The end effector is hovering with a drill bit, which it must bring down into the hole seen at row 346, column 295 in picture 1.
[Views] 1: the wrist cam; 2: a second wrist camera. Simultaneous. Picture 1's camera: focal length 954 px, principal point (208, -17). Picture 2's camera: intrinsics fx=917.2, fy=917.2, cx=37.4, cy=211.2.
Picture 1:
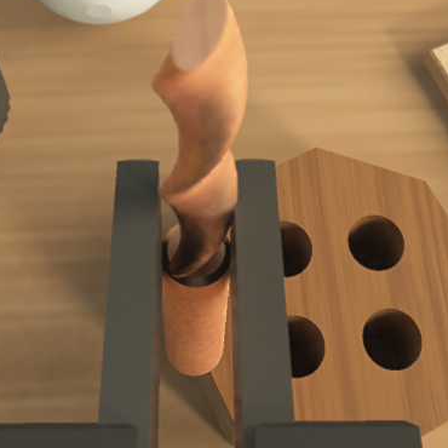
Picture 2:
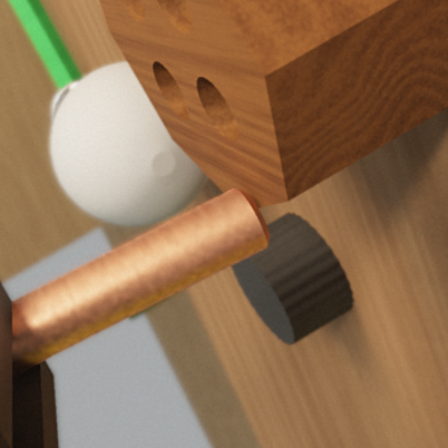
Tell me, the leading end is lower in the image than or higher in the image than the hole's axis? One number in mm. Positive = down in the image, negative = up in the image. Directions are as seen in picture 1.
0.4
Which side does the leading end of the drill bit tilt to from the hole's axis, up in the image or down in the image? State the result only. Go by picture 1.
down
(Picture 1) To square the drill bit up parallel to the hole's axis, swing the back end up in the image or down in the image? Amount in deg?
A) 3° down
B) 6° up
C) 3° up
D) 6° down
D
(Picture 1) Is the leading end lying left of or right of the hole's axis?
left
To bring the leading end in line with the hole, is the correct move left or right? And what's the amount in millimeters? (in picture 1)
15.5 mm right
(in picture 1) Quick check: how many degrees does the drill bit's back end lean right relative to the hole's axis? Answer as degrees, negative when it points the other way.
0
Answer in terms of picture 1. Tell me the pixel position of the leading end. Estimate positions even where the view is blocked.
(194, 347)
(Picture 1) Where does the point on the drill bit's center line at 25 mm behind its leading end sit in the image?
(195, 288)
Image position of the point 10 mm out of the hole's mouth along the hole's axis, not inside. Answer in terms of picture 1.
(301, 331)
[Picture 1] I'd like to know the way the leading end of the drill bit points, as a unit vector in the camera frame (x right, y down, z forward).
[-0.02, 0.61, 0.79]
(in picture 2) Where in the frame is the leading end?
(255, 214)
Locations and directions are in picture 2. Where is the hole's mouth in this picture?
(217, 110)
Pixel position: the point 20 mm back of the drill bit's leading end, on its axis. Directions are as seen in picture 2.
(117, 285)
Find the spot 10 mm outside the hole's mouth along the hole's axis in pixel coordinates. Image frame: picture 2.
(147, 150)
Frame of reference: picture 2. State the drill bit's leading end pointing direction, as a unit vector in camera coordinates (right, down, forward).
[0.89, -0.45, -0.01]
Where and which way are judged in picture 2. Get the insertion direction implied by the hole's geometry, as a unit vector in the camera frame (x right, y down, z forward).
[0.86, -0.50, 0.08]
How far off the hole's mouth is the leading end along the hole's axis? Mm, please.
0.5 mm
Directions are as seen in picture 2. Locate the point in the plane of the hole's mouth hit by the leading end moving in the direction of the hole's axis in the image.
(259, 212)
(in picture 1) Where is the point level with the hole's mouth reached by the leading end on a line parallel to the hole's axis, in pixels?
(194, 348)
